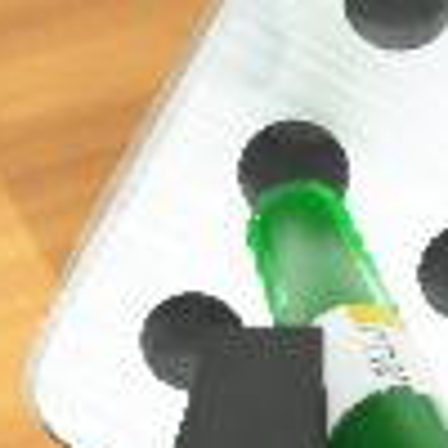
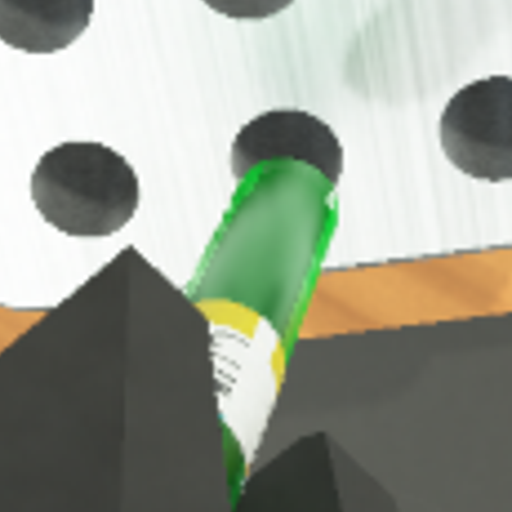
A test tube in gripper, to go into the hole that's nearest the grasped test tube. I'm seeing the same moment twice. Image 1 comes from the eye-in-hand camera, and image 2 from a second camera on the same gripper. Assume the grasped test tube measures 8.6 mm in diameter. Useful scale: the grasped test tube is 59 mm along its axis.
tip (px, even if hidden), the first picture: (297, 228)
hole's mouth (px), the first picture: (293, 174)
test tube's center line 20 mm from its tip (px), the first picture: (335, 316)
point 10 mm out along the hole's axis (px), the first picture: (290, 210)
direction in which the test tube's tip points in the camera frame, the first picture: [-0.18, -0.37, 0.91]
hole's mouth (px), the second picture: (286, 160)
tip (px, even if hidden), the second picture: (287, 205)
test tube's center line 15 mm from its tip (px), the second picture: (256, 277)
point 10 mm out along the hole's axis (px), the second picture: (279, 216)
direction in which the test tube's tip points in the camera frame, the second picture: [0.22, -0.42, 0.88]
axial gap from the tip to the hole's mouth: 10 mm
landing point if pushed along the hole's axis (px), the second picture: (294, 146)
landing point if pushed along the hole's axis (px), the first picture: (300, 189)

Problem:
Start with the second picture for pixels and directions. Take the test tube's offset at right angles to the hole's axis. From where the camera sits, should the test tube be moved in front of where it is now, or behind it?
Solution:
behind

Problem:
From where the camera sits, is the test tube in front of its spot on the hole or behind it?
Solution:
in front

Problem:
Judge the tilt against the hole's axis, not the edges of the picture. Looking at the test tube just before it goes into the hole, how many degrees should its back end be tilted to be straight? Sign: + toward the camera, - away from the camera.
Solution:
-6°

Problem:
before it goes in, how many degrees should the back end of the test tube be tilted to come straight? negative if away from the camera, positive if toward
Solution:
-6°

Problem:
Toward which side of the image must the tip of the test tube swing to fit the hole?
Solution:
Left

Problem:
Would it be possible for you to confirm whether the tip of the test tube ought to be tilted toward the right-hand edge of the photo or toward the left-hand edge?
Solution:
It ought to be tilted toward the left-hand edge.

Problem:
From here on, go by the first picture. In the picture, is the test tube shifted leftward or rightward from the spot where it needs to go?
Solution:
It's shifted rightward.
